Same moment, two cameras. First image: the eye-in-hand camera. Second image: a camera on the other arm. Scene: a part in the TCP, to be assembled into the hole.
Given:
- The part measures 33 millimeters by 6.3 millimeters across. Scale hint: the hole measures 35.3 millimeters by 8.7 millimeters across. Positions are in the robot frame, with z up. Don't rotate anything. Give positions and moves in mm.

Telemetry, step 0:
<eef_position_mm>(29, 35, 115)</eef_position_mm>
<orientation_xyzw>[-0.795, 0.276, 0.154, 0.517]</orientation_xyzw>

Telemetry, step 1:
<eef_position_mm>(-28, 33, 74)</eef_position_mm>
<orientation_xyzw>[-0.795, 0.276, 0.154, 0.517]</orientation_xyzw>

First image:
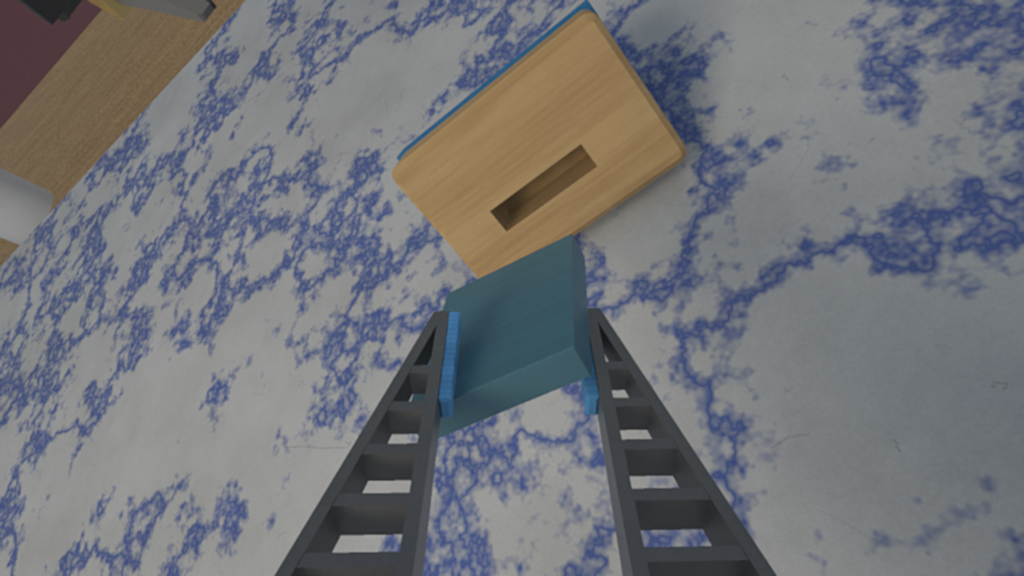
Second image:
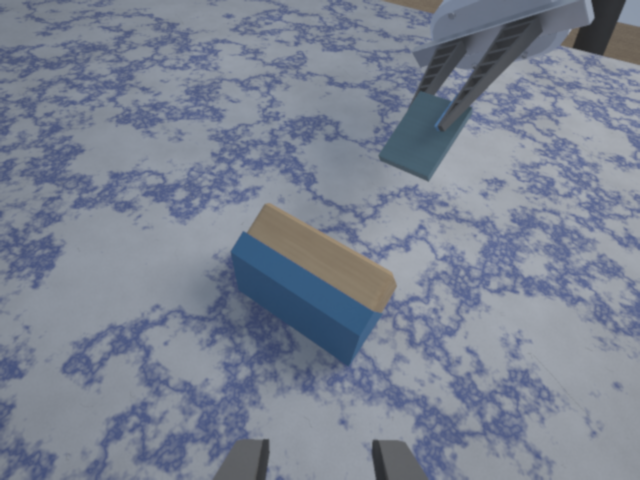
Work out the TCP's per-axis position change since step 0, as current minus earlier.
(-57, -2, -41)

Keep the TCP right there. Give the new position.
(-28, 33, 74)
